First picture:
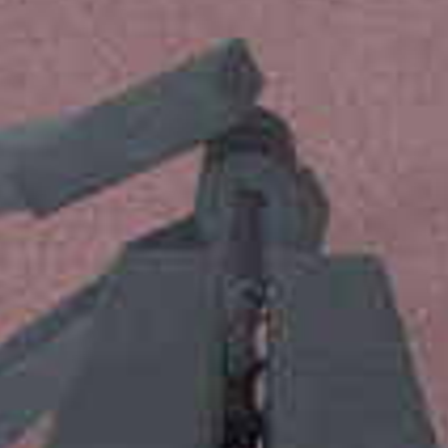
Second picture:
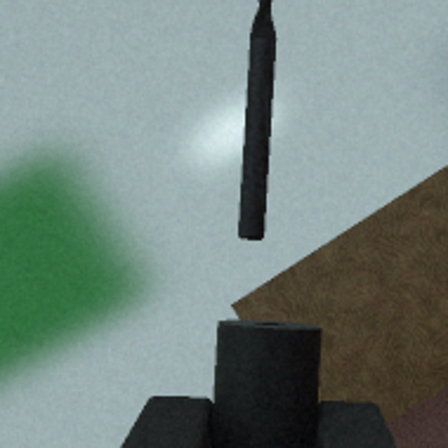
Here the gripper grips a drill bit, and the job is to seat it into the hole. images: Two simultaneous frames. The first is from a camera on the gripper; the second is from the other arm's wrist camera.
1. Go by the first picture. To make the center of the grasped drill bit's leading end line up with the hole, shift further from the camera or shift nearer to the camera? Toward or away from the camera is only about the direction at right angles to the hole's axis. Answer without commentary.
Further
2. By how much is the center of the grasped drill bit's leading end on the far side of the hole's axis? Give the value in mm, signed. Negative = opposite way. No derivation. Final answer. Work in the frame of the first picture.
-3.8
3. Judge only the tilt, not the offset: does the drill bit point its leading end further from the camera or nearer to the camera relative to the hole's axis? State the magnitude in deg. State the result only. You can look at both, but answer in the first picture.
0 degrees
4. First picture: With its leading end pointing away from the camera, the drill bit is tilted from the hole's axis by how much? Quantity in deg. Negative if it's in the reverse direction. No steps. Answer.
0
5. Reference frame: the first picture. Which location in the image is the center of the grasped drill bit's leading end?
[247, 205]
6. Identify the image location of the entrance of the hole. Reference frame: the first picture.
[248, 205]
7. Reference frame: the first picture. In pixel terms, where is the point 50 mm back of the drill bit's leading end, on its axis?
[244, 432]
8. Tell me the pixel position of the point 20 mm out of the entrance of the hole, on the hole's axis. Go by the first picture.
[246, 263]
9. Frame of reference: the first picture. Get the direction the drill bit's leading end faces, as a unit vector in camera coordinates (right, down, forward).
[-0.07, -0.20, 0.98]
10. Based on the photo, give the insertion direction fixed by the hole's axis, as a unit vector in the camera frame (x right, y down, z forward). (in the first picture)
[-0.07, -0.20, 0.98]
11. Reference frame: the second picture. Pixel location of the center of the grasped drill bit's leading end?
[250, 239]
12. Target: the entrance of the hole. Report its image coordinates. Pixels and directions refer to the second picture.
[270, 324]
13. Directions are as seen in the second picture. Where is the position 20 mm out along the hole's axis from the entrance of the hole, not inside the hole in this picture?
[279, 175]
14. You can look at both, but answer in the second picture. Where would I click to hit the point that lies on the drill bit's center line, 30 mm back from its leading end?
[264, 21]
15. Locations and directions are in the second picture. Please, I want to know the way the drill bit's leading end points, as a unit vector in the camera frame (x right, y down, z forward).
[-0.06, 1.00, -0.01]
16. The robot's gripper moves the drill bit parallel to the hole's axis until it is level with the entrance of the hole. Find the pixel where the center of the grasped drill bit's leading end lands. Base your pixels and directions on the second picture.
[246, 321]
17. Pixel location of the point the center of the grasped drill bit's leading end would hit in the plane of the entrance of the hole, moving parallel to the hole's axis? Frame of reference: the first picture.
[248, 177]
